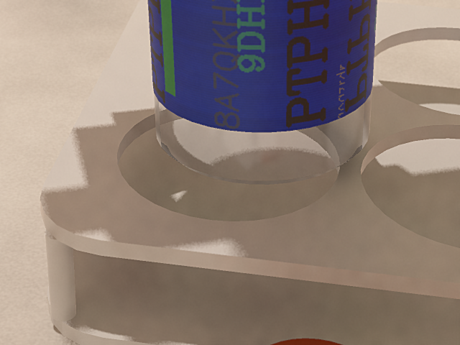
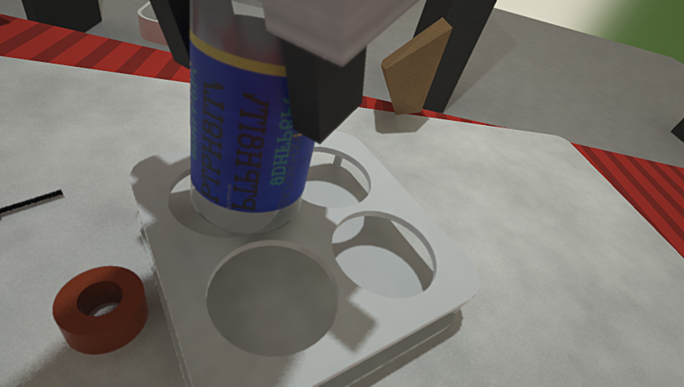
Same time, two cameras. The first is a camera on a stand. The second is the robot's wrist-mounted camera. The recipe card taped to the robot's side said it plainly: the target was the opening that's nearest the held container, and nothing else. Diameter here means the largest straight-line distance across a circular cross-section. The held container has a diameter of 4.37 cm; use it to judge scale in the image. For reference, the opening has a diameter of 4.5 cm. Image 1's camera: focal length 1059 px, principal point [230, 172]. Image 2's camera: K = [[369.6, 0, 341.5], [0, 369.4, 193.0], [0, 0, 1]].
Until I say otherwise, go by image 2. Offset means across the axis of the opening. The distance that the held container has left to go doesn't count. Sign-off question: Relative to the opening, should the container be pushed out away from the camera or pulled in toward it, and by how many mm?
Out away from the camera, 3.0 mm
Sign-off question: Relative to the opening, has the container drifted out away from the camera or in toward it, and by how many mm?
In toward the camera, 3.0 mm
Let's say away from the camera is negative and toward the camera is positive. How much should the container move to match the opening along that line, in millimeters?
-3.0 mm
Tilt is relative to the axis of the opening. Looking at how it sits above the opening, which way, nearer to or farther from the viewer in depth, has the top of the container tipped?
Away from the viewer
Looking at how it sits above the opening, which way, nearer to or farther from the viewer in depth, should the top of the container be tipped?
Toward the viewer
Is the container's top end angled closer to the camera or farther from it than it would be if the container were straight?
It's angled farther from the camera.
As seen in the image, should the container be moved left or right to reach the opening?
Left
